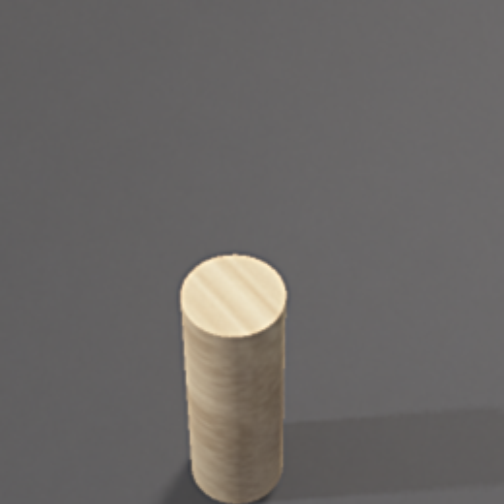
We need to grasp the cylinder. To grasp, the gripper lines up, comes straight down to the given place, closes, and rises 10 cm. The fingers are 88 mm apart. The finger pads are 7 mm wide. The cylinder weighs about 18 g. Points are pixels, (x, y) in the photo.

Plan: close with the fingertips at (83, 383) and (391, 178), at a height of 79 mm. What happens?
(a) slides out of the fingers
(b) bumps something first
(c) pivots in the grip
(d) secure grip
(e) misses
e
